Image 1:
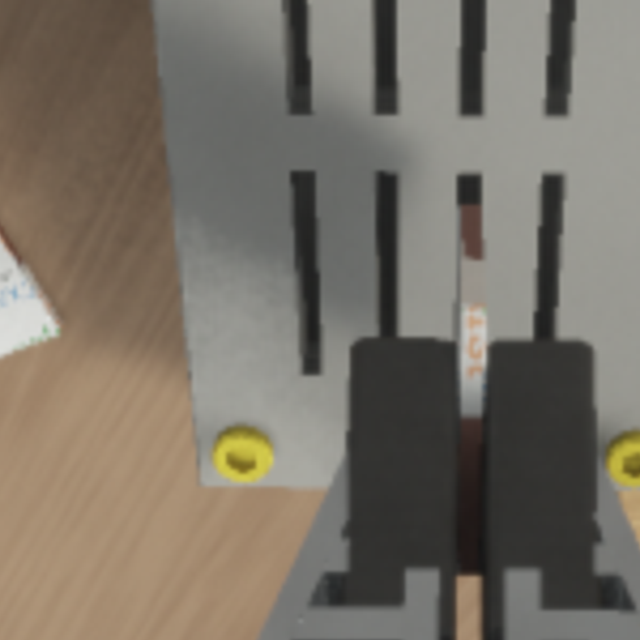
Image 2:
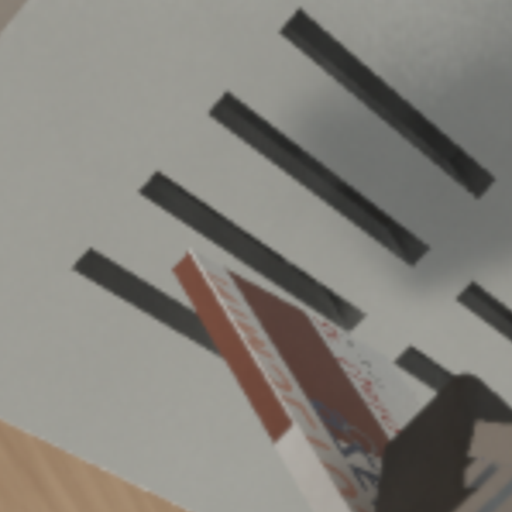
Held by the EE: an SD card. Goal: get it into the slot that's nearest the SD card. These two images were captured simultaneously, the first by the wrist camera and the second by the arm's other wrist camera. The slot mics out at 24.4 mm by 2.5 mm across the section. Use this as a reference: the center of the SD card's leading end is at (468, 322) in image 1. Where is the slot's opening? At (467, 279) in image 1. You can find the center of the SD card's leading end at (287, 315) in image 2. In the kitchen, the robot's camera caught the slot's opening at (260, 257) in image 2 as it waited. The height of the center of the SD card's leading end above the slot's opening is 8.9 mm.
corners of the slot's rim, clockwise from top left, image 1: (457, 172), (482, 172), (476, 378), (454, 377)
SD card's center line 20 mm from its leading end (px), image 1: (469, 394)
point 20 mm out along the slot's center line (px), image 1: (468, 382)
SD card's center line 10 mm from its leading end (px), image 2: (342, 398)
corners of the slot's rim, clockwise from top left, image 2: (157, 169), (367, 314), (349, 334), (137, 192)
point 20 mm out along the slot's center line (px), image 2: (326, 396)
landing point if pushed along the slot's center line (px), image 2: (260, 258)
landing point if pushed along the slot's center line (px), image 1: (467, 279)

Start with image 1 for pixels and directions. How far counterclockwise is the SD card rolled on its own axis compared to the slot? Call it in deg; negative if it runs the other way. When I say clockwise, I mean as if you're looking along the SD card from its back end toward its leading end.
0

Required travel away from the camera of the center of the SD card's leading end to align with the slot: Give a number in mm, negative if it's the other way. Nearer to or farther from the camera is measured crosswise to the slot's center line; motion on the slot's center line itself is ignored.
0.0

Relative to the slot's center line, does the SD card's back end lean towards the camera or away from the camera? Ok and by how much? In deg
12 degrees towards

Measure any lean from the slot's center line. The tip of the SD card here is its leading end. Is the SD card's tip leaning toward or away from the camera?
It's leaning away from the camera.

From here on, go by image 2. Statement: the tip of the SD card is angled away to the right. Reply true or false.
false

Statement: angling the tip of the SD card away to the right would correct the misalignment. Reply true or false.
true
